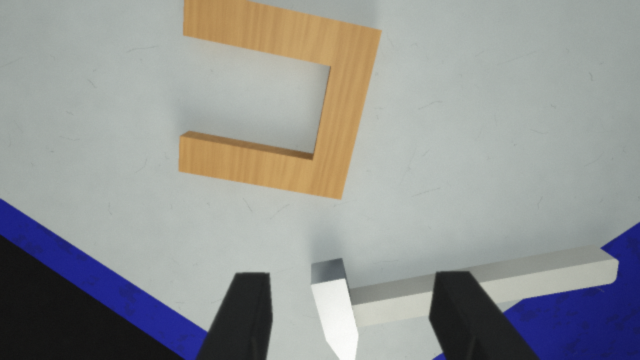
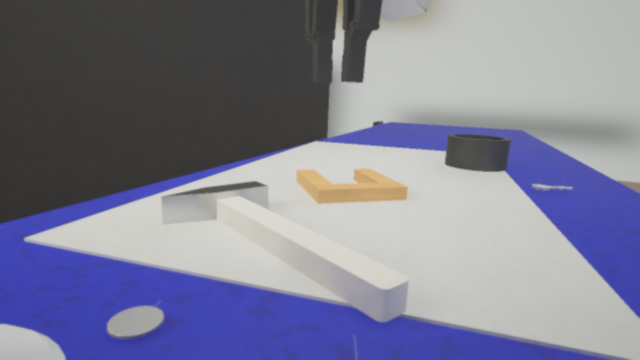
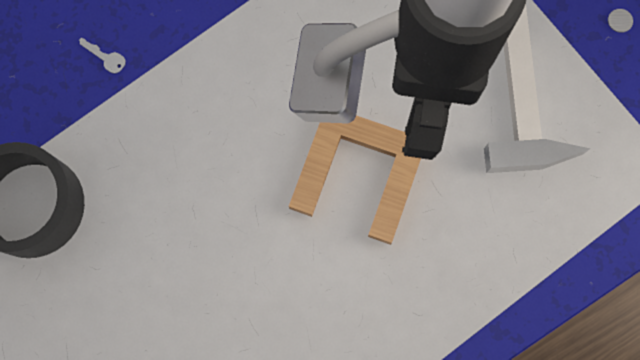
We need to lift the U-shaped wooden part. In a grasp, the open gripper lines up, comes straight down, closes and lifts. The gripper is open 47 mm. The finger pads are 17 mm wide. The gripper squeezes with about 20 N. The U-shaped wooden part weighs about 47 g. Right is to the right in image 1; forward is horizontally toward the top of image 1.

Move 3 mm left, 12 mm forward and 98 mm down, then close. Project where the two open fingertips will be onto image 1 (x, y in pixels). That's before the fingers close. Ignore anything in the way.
[288, 158] and [370, 158]

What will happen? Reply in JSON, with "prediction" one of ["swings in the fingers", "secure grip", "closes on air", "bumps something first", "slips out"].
{"prediction": "closes on air"}

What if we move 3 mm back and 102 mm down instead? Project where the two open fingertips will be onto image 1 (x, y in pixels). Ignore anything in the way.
[294, 179] and [372, 179]

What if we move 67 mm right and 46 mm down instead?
[440, 219] and [548, 219]

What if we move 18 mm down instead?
[278, 259] and [413, 258]

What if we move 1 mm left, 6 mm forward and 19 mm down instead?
[274, 243] and [411, 242]
